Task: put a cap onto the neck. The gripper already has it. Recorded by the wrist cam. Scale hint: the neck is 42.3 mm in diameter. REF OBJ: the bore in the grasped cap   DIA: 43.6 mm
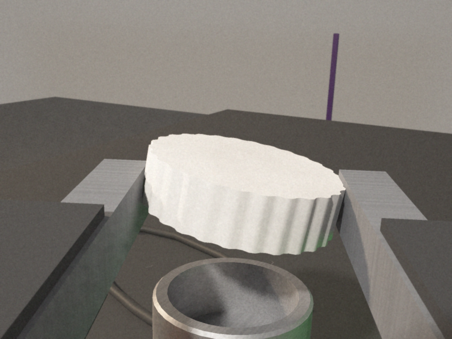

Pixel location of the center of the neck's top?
(233, 290)
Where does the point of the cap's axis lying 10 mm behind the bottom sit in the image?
(245, 172)
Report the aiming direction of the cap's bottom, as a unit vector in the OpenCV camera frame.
[-0.19, 0.94, 0.28]
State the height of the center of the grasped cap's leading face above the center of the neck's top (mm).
22.4 mm
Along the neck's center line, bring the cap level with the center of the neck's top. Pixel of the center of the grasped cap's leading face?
(233, 288)
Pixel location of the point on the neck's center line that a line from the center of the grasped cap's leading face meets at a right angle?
(236, 211)
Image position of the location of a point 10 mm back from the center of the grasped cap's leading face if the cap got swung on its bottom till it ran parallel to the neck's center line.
(238, 172)
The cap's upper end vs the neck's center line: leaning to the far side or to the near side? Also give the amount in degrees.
0 degrees
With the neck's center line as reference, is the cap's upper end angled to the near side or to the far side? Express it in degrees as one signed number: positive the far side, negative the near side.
0
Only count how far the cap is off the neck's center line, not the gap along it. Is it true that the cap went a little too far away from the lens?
Yes
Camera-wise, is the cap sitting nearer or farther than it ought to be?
farther
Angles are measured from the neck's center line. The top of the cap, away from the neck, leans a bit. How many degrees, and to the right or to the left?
9° to the right
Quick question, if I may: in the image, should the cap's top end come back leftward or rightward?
It should come back 9° leftward.
